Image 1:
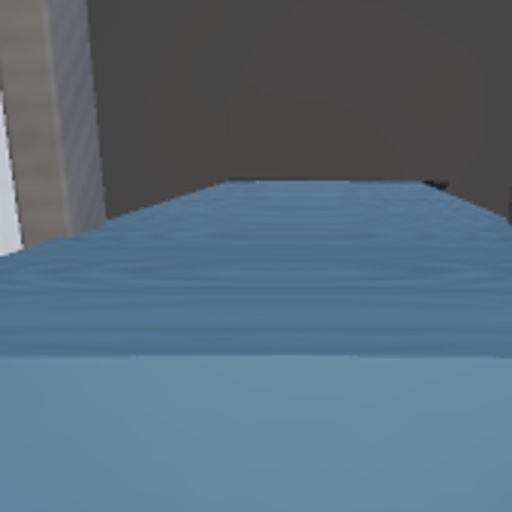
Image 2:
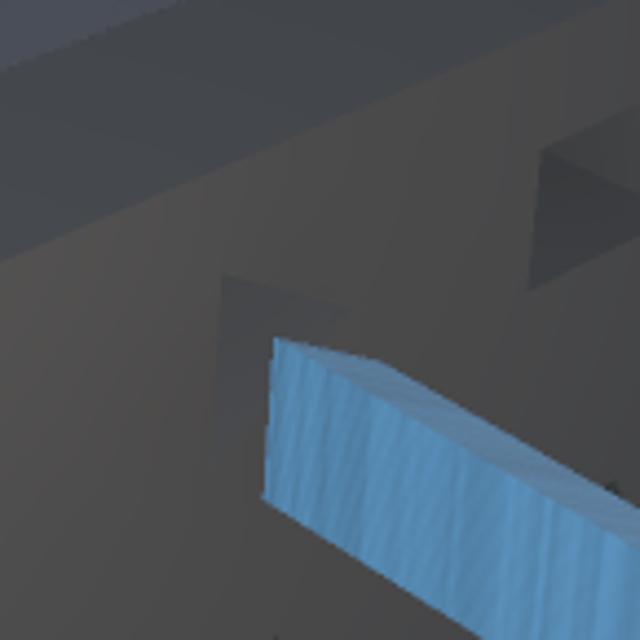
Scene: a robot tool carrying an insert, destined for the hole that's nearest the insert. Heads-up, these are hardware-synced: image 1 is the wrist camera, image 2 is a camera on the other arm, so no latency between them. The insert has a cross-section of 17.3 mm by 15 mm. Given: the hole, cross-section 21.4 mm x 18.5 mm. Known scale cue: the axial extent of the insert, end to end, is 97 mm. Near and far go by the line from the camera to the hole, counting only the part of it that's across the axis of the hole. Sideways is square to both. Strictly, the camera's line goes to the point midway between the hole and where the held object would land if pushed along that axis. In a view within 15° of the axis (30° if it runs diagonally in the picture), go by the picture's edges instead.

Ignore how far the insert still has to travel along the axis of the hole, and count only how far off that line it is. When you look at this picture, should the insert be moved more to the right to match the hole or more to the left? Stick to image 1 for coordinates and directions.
right
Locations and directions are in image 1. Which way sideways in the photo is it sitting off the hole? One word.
left
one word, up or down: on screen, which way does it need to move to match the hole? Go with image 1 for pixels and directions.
down
